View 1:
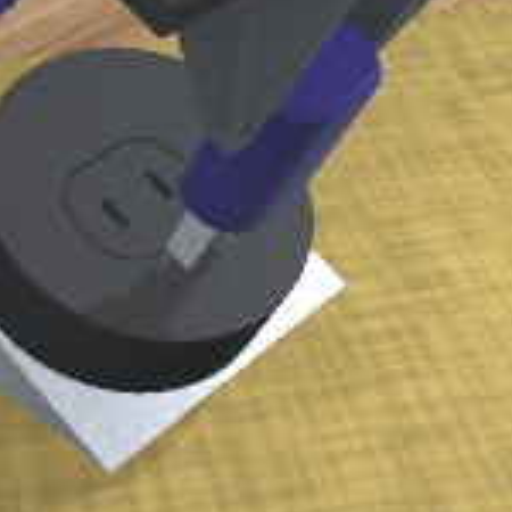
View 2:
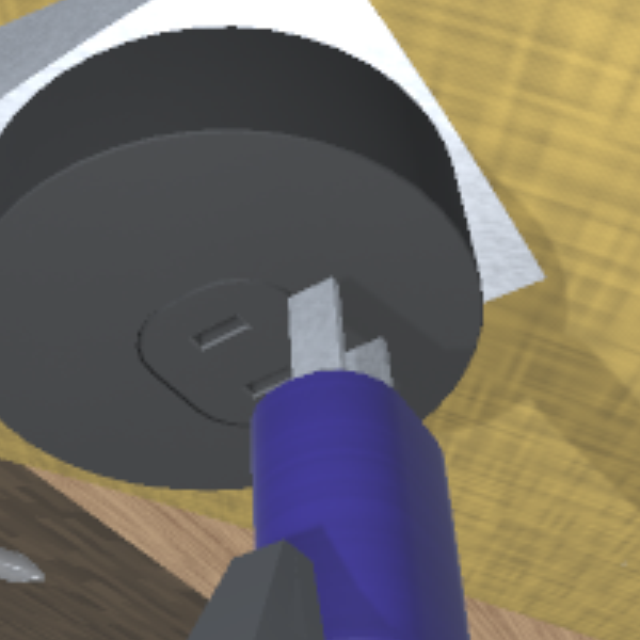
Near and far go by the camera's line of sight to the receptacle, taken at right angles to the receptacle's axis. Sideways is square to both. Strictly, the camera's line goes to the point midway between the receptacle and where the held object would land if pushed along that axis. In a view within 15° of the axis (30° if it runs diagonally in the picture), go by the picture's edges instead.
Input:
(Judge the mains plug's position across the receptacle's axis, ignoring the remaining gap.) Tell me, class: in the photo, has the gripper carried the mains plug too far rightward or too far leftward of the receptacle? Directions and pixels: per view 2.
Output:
It has carried it too far rightward.
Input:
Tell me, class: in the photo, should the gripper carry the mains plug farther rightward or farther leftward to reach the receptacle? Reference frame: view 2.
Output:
It should carry it farther leftward.
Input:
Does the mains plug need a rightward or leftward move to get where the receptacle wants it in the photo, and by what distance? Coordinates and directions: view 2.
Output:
Leftward, 12.6 mm
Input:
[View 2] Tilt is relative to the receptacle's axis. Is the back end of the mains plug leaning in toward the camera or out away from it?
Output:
toward
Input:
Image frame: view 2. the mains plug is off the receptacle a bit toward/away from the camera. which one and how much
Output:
toward, 9.0 mm
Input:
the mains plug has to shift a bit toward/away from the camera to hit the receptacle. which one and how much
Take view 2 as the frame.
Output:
away, 9.0 mm
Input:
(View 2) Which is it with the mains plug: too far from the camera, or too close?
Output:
Too close to the camera, 9.0 mm.
